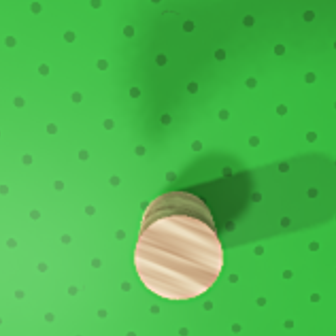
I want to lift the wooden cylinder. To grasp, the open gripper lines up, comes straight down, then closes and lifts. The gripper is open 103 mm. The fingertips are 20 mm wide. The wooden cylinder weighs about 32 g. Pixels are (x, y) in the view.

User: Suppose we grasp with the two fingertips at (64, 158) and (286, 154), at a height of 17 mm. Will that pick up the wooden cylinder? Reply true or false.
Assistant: false
